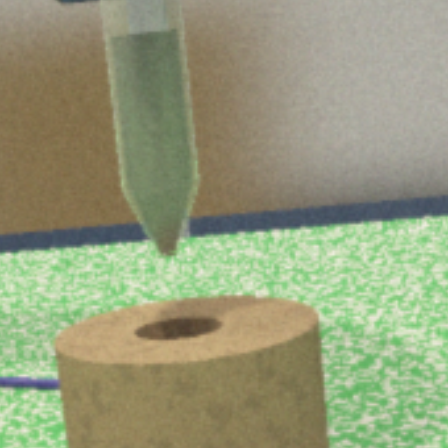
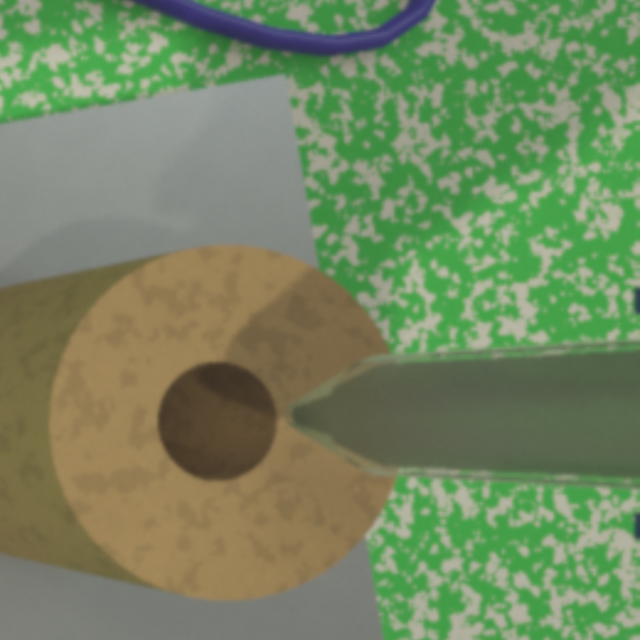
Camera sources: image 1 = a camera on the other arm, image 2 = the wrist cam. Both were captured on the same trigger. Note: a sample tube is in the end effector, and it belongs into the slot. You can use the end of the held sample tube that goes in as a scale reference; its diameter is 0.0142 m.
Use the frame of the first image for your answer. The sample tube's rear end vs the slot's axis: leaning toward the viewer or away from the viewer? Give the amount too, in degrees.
0°
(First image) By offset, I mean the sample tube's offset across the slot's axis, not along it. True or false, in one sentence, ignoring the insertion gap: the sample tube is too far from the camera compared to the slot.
True, it is too far from the camera.
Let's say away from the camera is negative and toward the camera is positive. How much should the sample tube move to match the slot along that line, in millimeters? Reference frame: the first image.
+0.8 mm
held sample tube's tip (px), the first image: [168, 255]
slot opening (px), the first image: [178, 328]
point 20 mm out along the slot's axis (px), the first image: [167, 223]
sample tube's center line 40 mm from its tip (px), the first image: [144, 35]
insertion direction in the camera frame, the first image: [0.12, 0.96, 0.24]
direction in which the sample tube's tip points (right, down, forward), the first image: [0.12, 0.96, 0.24]
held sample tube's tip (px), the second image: [298, 415]
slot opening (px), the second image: [217, 421]
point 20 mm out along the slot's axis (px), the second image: [338, 422]
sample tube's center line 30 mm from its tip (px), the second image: [539, 414]
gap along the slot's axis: 14.0 mm
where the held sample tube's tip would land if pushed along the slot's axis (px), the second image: [217, 415]
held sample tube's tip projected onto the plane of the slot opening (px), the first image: [175, 327]
